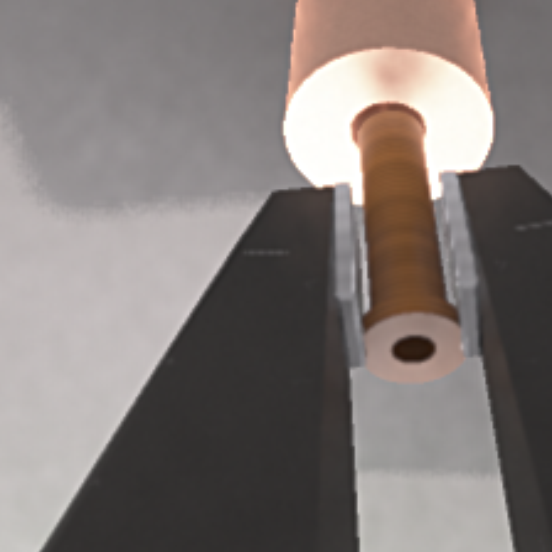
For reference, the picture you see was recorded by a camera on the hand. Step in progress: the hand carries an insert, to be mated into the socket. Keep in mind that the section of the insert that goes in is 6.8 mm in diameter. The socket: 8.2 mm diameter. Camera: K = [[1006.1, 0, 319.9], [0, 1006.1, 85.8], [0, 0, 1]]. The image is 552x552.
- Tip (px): [390, 135]
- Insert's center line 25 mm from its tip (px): [411, 326]
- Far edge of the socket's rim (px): [389, 160]
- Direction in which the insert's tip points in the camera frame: [-0.02, -0.61, 0.79]
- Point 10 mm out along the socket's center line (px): [390, 197]
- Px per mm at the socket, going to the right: 9.2
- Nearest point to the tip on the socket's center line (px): [389, 154]
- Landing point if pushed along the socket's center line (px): [389, 114]

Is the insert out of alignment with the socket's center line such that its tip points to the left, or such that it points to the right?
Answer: Left

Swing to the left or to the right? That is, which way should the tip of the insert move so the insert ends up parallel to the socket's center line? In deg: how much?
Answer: Right, 3°

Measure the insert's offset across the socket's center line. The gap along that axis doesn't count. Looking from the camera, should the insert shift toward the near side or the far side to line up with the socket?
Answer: Far side

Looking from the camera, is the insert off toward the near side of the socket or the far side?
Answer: Near side

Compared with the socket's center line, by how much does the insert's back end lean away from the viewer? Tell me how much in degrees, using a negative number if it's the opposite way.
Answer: 0
